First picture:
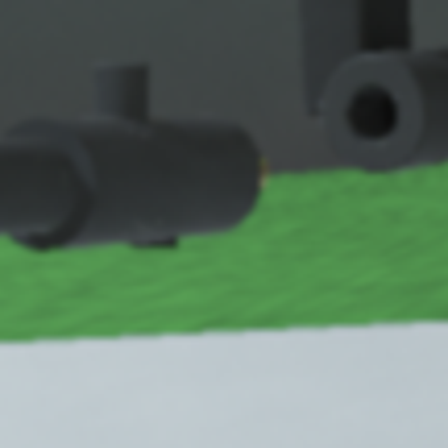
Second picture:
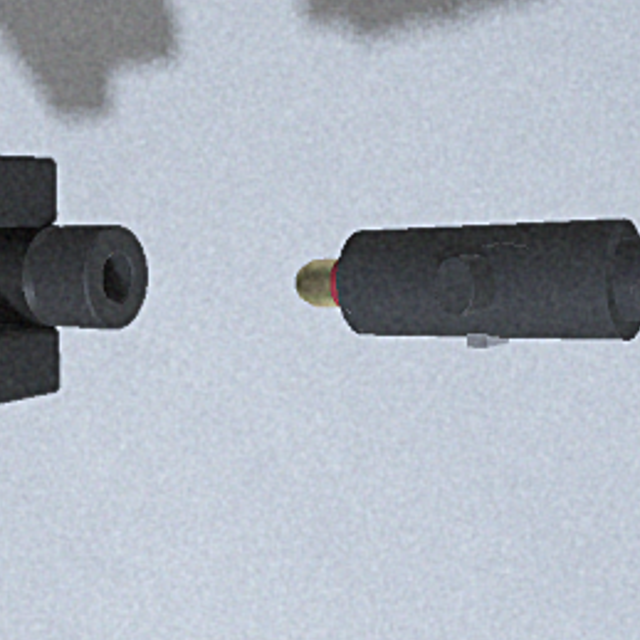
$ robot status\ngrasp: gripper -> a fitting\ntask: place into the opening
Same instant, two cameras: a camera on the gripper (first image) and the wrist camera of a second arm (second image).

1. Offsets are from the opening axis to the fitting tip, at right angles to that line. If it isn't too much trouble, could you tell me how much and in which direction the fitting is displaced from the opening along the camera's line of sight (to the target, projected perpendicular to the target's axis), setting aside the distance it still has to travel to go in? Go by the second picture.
5 mm away from the camera

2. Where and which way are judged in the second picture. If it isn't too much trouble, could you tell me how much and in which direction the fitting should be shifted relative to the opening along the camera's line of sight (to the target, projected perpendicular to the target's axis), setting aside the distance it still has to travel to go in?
5 mm toward the camera

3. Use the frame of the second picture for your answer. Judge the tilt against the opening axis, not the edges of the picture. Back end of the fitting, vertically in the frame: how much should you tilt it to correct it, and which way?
2.1°, down

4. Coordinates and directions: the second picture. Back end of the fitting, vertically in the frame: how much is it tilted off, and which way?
2.1°, up

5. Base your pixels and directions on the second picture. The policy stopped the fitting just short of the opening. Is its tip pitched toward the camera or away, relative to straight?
Its tip is pitched away from the camera.

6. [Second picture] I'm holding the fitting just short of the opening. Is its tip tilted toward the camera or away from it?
Away from the camera.
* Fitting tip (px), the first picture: x=251, y=172
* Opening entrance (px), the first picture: x=372, y=114
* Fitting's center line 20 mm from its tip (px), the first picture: x=149, y=178
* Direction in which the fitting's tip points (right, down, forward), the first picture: [0.62, -0.02, 0.78]
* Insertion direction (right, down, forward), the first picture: [0.65, -0.07, 0.75]
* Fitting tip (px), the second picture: x=304, y=283
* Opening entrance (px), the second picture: x=118, y=277
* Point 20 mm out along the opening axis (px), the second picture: x=245, y=281
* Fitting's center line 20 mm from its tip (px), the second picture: x=456, y=281
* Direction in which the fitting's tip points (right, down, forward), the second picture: [-0.73, 0.03, 0.68]
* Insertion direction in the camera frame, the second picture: [-0.77, 0.00, 0.64]
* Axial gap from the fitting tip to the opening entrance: 26 mm
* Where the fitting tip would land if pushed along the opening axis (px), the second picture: x=139, y=278
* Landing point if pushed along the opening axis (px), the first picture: x=369, y=154
